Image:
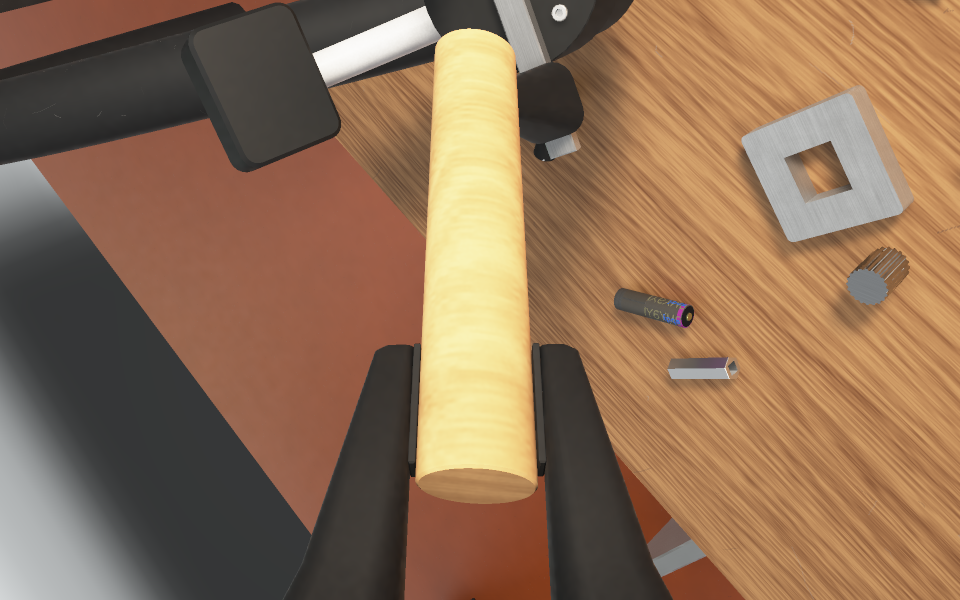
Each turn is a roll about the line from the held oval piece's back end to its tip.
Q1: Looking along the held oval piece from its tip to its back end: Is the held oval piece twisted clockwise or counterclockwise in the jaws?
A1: Counterclockwise

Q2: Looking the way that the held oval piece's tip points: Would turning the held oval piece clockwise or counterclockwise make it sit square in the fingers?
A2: Counterclockwise

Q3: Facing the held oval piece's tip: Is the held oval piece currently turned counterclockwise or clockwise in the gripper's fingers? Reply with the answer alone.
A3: Counterclockwise
